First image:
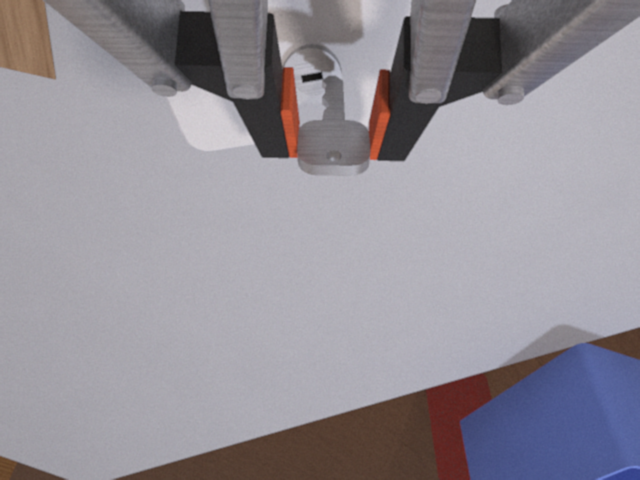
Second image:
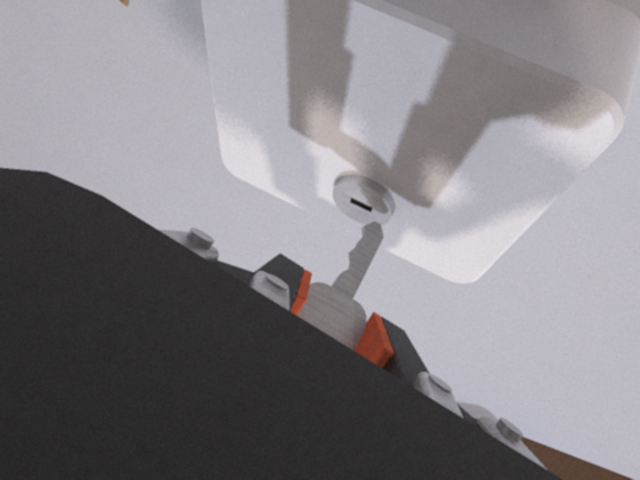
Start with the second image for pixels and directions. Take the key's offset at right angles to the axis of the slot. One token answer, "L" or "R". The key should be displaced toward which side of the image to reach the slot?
L
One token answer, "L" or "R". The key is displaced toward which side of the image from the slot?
R
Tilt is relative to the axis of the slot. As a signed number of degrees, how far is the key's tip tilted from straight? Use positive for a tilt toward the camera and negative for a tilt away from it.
+5°
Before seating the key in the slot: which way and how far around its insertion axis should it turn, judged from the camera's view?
counterclockwise 12°
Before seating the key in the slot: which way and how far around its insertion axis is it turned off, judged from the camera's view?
clockwise 12°
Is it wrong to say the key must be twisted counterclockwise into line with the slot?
No
